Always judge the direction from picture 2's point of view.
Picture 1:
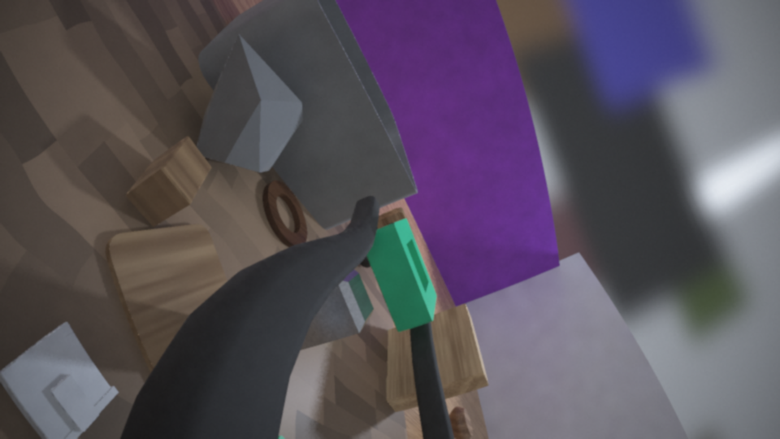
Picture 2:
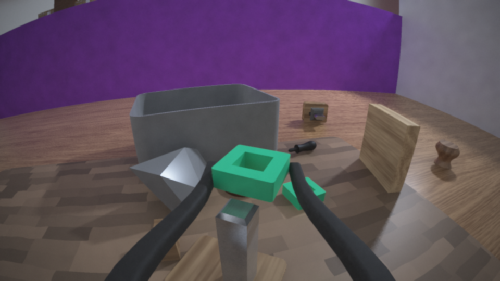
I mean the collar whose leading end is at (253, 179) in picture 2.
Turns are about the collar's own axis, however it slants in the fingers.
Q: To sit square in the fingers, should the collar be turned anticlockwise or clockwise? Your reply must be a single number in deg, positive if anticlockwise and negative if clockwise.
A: 22
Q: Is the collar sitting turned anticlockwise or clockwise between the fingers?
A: clockwise
